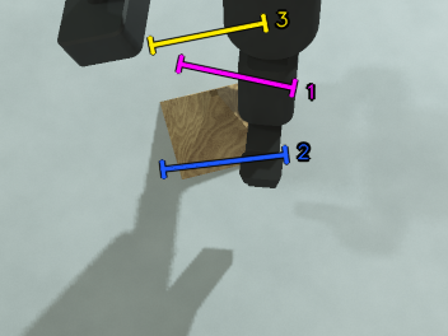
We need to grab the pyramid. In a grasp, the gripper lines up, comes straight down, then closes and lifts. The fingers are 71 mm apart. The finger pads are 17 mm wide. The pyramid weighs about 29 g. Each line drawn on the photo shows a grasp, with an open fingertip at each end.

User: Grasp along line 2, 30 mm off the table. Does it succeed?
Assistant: No
